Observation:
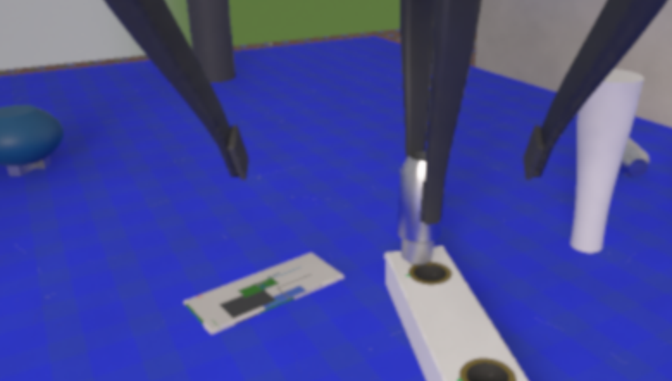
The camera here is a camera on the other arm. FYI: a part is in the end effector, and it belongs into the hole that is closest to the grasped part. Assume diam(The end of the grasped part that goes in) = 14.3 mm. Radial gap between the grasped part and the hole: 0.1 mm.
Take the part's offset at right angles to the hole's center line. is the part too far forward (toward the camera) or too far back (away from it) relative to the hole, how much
too far back, 9 mm
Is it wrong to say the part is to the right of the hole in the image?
Yes
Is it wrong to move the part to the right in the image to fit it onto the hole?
No
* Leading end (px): (416, 259)
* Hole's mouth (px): (430, 272)
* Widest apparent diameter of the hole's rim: 33 px
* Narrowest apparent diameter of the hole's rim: 18 px
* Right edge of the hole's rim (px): (446, 273)
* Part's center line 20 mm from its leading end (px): (419, 219)
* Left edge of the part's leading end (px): (405, 259)
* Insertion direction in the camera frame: [0.00, 0.92, 0.40]
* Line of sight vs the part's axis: 60.2 degrees
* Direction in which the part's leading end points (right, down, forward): [-0.04, 0.92, 0.39]
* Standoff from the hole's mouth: 1 mm
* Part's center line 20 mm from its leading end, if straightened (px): (417, 219)
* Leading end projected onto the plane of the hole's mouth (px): (416, 261)
